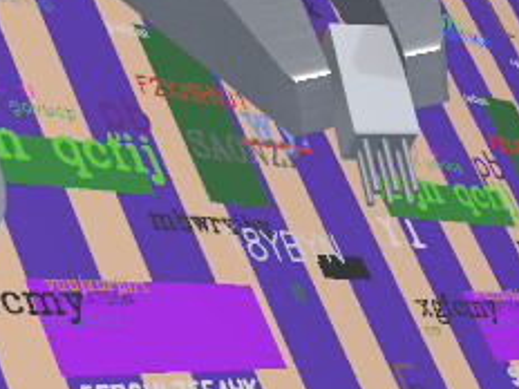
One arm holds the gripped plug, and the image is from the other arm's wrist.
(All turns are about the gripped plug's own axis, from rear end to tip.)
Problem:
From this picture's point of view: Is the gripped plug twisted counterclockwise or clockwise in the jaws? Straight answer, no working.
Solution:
clockwise
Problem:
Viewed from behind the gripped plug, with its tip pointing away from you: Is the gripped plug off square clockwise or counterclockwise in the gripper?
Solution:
counterclockwise
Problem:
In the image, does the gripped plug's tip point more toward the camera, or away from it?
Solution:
toward
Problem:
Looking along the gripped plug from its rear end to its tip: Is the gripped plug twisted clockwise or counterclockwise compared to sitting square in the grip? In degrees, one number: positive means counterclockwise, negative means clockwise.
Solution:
16
